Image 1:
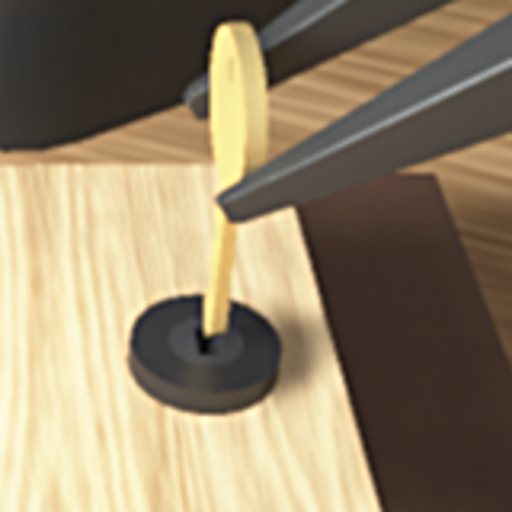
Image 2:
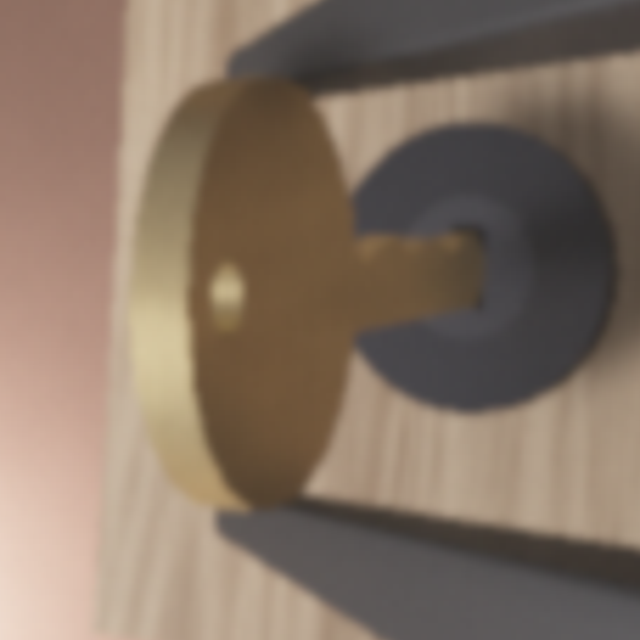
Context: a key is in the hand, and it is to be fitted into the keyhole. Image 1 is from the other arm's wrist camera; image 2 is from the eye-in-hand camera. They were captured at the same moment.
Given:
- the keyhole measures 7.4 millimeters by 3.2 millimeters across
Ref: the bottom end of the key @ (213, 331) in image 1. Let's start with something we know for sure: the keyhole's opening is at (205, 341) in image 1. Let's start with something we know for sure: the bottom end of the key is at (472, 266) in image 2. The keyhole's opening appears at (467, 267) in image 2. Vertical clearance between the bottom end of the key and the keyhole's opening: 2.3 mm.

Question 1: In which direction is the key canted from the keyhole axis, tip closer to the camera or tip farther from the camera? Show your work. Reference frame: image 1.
If it were straight, the key would be seen about 50° from end-on
It's seen about 46° from end-on
Its rear end leans 50 - 46 = 4° closer to the camera, so its tip points farther from the camera
Answer: Farther

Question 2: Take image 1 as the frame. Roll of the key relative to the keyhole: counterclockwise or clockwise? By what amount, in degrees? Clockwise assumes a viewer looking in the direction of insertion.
2° counterclockwise
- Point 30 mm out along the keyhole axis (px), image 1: (222, 199)
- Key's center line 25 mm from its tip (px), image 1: (225, 219)
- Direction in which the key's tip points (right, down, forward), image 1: [0.00, 0.76, 0.65]
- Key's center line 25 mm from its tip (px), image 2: (377, 278)
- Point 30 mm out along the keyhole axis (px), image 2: (358, 254)
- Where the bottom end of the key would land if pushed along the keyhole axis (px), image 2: (478, 267)
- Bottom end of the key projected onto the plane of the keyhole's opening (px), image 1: (212, 341)

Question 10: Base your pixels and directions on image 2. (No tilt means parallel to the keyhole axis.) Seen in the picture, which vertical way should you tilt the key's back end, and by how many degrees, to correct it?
Up, 4°
